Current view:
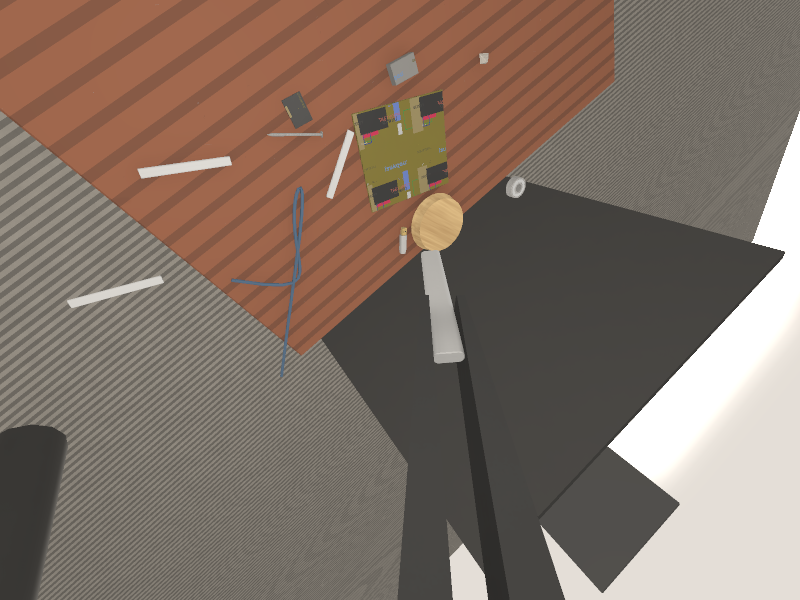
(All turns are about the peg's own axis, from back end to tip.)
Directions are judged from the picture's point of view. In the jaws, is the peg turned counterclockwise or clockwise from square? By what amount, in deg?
6° counterclockwise
